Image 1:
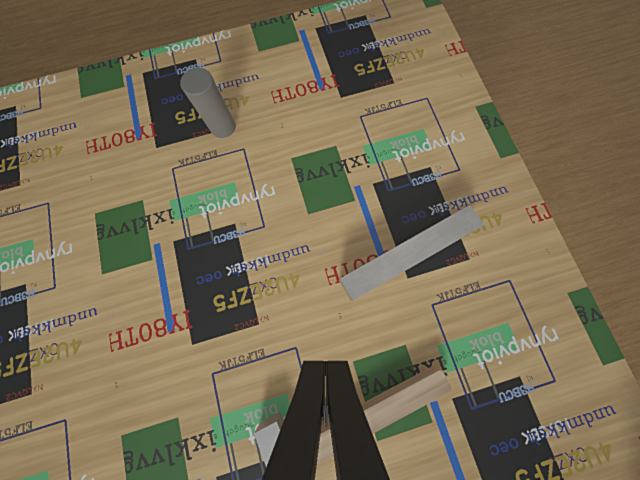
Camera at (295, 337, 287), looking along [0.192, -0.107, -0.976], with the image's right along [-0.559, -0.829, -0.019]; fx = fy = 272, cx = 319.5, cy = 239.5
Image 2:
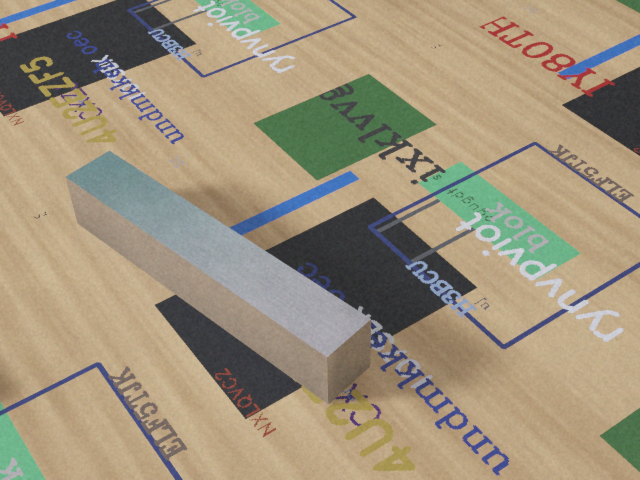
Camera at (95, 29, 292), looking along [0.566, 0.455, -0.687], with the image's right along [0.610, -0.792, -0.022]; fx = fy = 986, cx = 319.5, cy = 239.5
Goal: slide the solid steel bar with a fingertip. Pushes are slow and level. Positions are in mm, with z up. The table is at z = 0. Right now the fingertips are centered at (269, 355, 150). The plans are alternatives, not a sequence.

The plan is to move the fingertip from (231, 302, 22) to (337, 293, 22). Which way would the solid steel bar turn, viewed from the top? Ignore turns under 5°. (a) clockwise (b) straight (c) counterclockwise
a

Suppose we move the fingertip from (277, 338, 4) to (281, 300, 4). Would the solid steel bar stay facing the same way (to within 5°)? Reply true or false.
true

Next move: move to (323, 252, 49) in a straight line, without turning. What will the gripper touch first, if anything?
Nothing

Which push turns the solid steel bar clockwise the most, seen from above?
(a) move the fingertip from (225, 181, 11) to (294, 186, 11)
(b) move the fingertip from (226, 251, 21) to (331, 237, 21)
(b)

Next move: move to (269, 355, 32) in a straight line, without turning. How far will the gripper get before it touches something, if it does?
All the way
